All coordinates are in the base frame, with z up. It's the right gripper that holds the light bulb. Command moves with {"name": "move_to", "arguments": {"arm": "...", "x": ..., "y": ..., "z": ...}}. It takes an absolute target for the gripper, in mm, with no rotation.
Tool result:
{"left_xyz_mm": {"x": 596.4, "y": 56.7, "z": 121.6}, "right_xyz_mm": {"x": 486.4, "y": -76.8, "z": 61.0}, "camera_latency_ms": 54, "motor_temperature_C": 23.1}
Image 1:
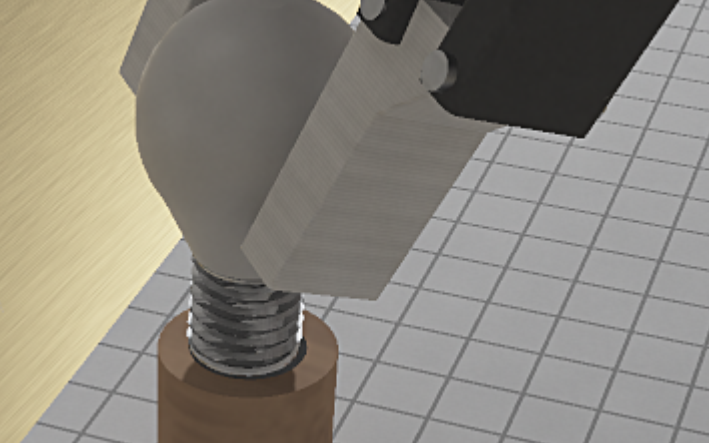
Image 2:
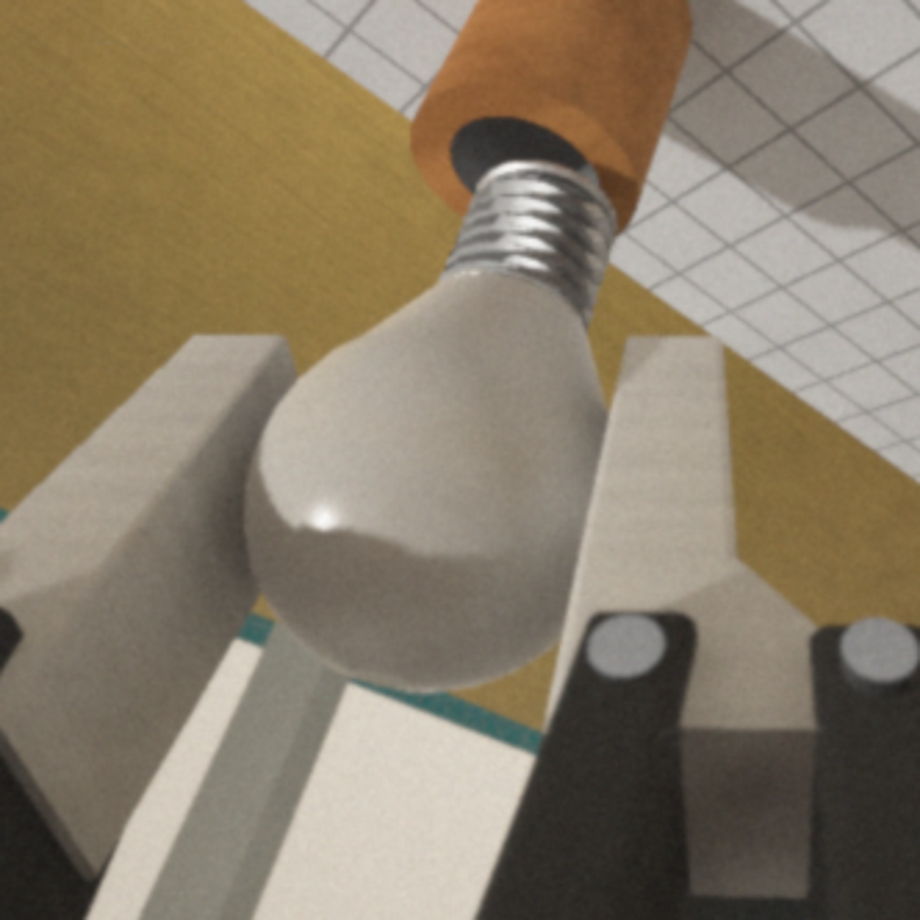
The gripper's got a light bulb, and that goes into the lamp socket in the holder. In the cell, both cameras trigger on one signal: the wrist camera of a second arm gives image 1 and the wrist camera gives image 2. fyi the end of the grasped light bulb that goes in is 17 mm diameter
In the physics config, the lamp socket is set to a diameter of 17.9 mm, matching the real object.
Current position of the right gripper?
{"x": 486.4, "y": -76.8, "z": 61.0}
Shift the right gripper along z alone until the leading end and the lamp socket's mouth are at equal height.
{"name": "move_to", "arguments": {"arm": "right", "x": 486.4, "y": -76.8, "z": 58.2}}
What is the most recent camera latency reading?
54 ms
